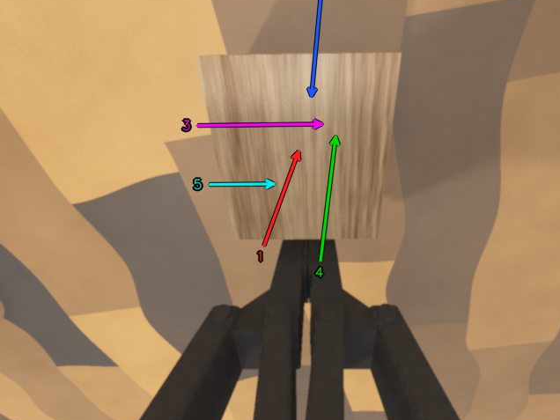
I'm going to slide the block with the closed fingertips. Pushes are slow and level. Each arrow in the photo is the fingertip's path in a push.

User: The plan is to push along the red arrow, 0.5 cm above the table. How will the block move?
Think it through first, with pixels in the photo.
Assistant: The push goes from (264, 245) to (298, 152).
In the photo, it goes mostly up.
The center of mass is at (306, 136). Projected to the push's height, it's at (308, 122).
The push's line passes through the center of mass.
Pushing up, through the center of mass, slides it with almost no turn.
Answer: It slides along with almost no turn.
